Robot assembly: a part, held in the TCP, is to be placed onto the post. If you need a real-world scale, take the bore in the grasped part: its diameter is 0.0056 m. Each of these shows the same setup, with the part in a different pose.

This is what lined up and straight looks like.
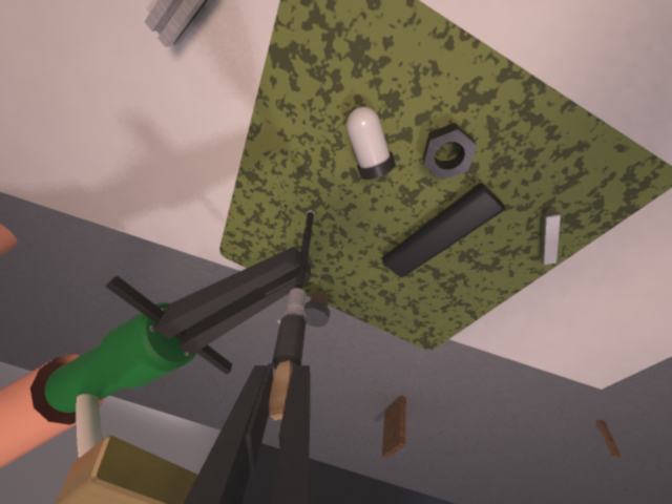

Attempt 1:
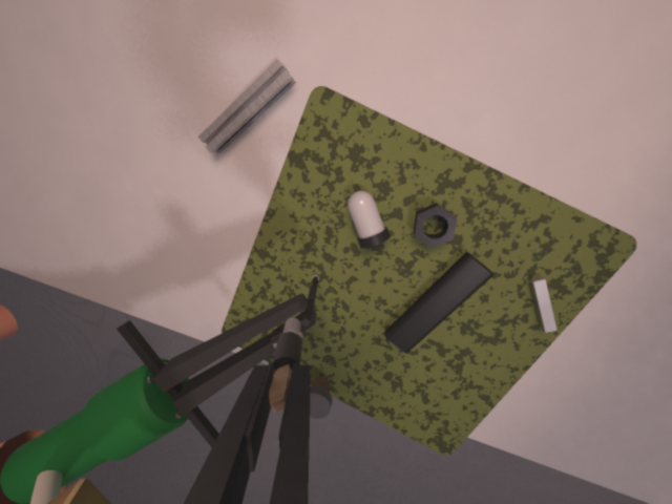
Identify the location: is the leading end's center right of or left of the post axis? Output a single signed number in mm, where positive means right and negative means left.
-7.8
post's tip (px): [305, 322]
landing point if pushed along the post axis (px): [294, 322]
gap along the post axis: 4.8 mm

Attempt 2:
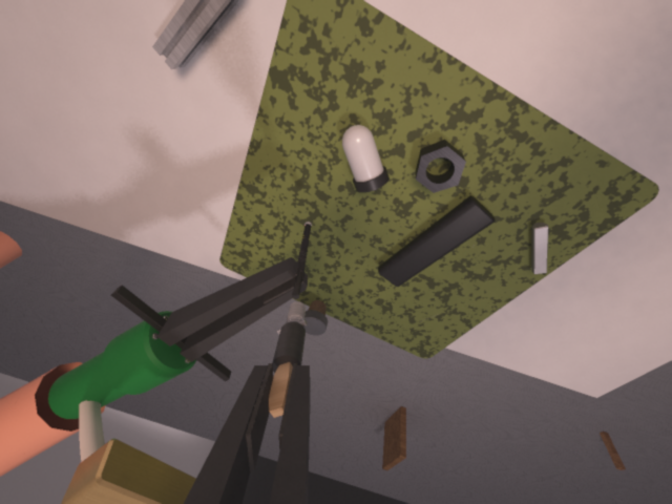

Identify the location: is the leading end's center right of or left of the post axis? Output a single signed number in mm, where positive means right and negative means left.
2.6

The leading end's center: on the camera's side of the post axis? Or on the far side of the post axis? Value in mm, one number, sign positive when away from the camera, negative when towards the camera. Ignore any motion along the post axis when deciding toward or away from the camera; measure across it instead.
-0.6

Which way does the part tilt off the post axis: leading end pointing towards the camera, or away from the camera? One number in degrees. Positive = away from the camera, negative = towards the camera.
9
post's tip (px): [295, 296]
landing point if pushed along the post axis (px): [299, 296]
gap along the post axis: 11.6 mm

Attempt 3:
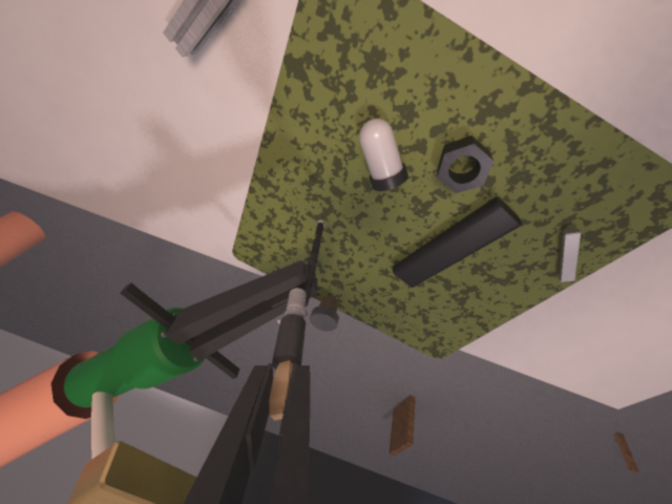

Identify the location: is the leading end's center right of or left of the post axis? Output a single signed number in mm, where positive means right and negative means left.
-5.3

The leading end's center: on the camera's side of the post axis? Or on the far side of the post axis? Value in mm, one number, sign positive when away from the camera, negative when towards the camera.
-8.7

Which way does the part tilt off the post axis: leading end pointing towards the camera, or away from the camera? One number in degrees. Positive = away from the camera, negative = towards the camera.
2
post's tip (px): [304, 304]
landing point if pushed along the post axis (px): [298, 292]
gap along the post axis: 1.3 mm

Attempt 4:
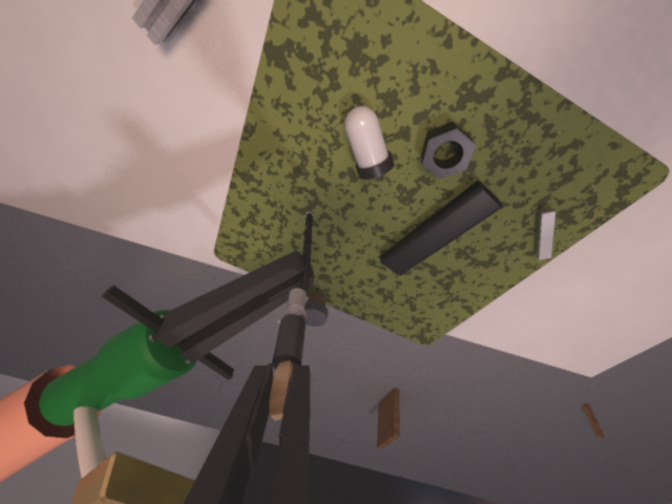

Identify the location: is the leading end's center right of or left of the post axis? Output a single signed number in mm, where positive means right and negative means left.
-3.9

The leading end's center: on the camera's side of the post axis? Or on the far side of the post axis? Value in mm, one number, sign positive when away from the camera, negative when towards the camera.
-0.9

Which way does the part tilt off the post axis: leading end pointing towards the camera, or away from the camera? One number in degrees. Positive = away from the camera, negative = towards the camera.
1
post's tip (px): [304, 292]
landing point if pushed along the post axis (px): [298, 291]
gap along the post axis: 2.6 mm

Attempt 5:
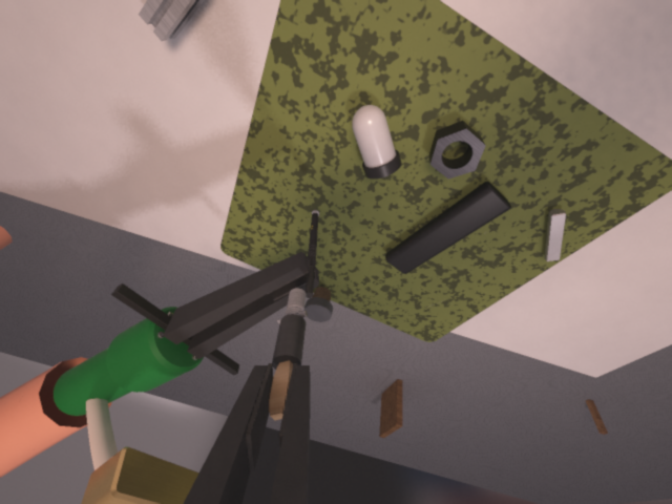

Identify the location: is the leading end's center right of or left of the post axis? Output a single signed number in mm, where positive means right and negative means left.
-7.0

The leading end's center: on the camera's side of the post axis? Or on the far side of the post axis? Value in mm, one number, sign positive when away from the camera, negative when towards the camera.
-2.9

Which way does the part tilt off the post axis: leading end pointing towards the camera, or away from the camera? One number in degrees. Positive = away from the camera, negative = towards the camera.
3
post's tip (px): [308, 295]
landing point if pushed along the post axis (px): [298, 291]
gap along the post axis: 2.6 mm
